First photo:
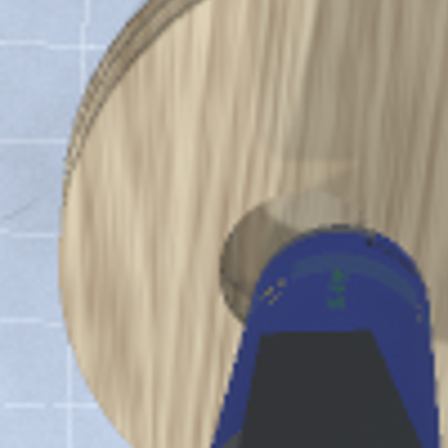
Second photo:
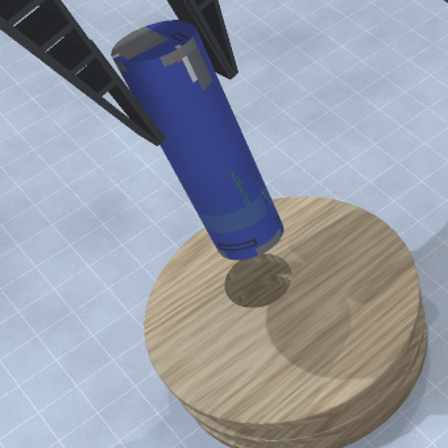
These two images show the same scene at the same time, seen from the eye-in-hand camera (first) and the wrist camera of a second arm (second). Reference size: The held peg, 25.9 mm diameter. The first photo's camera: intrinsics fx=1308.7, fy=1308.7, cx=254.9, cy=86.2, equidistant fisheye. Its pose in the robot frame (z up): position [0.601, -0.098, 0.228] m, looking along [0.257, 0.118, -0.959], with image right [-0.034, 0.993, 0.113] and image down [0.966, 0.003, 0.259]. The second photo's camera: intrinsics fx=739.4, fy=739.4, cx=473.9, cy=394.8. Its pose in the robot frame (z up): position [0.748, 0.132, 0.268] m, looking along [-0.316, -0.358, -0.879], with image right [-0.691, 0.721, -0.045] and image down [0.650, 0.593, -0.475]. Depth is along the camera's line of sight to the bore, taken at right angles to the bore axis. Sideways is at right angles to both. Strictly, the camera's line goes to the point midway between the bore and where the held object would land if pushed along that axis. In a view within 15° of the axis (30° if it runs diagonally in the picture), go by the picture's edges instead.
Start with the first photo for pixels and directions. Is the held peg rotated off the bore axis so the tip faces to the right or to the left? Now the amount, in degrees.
10 degrees right

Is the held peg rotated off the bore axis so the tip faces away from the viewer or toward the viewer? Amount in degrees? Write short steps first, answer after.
Tip at (340, 308)
10 mm back along its center line: (338, 334)
If it were straight, that would be at (353, 338)
The difference has a component of 8.2 px toward the viewer
At about 6.31 px/mm, that's 8.2 / 6.31 = 1.3 mm
Its tail end leans asin(1.3 / 10) = 7° that way, so its tip points away from the viewer
Final answer: 7 degrees away

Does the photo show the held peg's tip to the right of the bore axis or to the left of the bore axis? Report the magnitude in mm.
3.5 mm right

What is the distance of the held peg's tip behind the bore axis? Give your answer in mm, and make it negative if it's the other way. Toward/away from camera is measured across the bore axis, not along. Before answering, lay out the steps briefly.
The first photo: tip at (340, 308), bore at (301, 269)
The second photo: tip at (250, 237), bore at (258, 280)
Let g be the gap along the axis, d the offset away from the first photo's camera, and s the offset to the right in the first photo
s ≈ 3.5 mm
In the first photo it looks 7.4 mm out along the axis: 0.42 g + 0.91 d - 0.02 s = 7.4
In the second photo it looks 15.4 mm out along the axis: 0.66 g - 0.49 d - 0.57 s = 15.4
Solving: g = 24.2 mm, d = -2.9 mm
Final answer: -2.9
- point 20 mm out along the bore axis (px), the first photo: (320, 321)
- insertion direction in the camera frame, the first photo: [-0.11, -0.26, 0.96]
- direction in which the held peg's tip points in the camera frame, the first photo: [0.09, -0.20, 0.98]
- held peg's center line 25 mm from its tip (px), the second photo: (222, 180)
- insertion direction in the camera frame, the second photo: [0.05, 0.47, 0.88]
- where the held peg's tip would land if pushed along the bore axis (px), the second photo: (269, 276)
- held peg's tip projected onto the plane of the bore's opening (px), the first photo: (315, 246)
